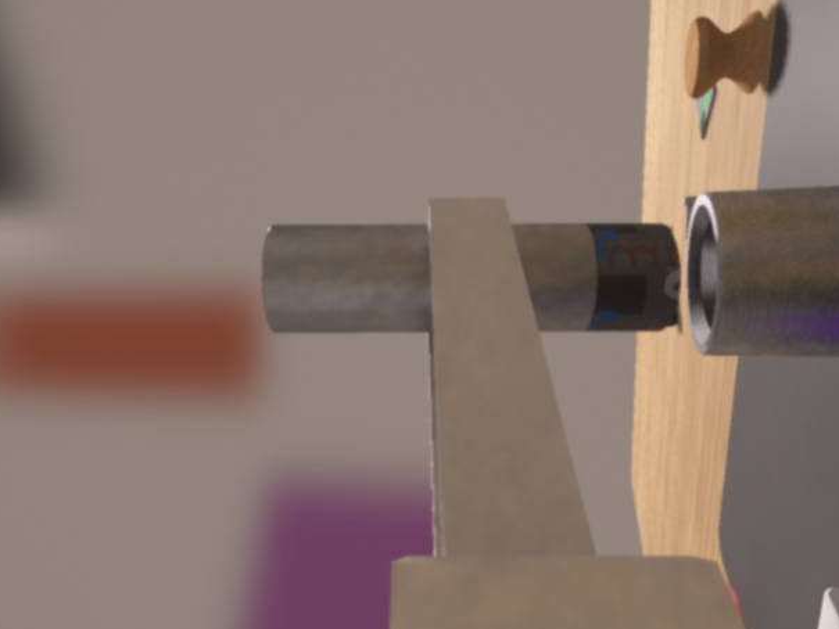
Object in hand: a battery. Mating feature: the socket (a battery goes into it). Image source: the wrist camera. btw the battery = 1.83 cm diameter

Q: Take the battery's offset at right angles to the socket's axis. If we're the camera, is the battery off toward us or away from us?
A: away from us

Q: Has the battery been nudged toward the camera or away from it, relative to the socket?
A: Away from it

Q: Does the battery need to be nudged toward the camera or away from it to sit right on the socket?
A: Toward it

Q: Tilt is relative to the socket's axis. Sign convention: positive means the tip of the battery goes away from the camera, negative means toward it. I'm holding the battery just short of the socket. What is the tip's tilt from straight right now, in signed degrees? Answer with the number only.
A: 13
